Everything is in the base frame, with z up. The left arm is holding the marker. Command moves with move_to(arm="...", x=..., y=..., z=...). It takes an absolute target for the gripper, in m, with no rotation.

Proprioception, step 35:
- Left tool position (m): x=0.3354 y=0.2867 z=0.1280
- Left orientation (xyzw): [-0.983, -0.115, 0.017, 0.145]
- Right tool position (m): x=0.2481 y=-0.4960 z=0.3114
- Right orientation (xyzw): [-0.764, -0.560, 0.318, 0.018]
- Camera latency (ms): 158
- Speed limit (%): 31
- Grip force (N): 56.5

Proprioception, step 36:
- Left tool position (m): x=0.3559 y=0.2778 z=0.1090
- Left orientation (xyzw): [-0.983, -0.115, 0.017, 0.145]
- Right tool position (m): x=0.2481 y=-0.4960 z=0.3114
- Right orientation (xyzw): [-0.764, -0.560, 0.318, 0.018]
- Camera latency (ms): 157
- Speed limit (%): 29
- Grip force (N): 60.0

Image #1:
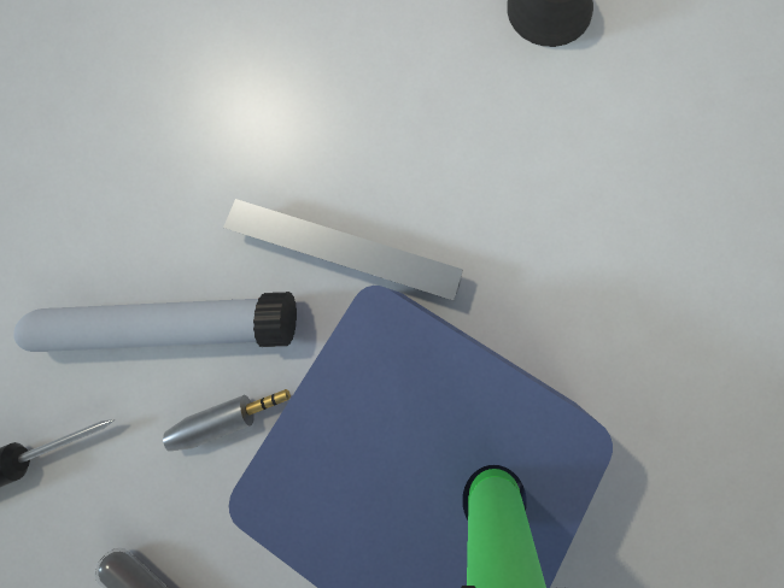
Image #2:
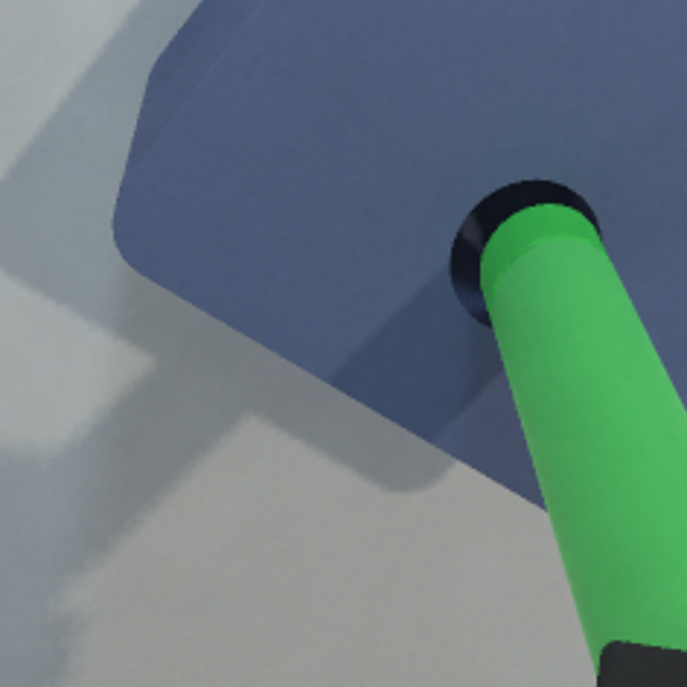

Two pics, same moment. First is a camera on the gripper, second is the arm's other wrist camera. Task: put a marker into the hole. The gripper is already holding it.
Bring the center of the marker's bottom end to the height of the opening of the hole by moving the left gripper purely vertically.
move_to(arm="left", x=0.3559, y=0.2778, z=0.1079)
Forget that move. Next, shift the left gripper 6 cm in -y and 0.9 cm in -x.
move_to(arm="left", x=0.3469, y=0.2178, z=0.1090)
